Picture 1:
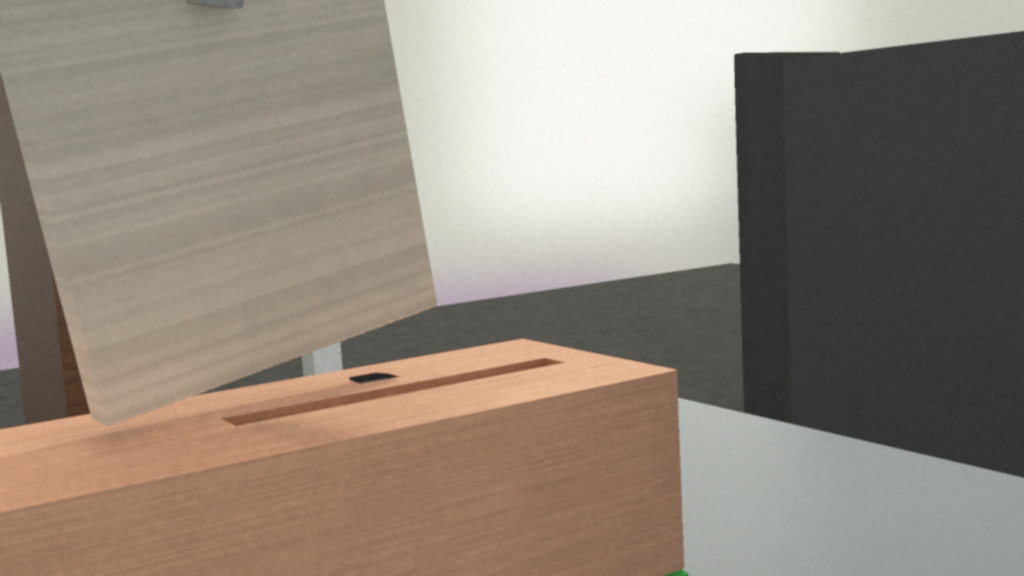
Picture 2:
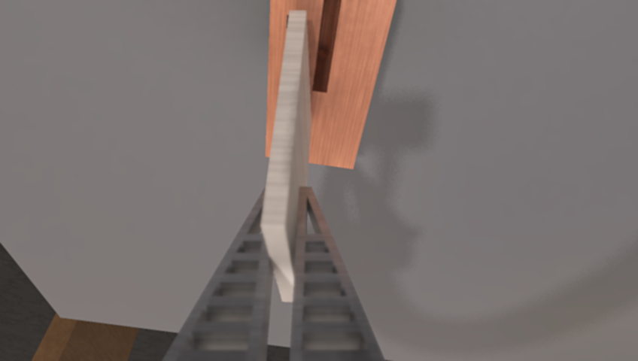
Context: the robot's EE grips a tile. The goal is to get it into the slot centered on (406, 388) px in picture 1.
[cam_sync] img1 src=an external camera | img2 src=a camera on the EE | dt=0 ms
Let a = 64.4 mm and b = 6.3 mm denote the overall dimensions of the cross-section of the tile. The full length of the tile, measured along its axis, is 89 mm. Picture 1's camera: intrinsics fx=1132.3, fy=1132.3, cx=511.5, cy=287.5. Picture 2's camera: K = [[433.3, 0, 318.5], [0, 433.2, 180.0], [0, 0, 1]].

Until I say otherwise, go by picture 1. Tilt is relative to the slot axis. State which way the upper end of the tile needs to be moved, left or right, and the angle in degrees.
Right, 7 degrees
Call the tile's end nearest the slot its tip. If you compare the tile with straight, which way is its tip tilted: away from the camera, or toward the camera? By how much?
Away from the camera, 7 degrees
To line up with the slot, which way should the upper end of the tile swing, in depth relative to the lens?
Away from the lens
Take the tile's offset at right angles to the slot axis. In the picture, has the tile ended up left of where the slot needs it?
Yes
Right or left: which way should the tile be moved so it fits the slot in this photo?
right
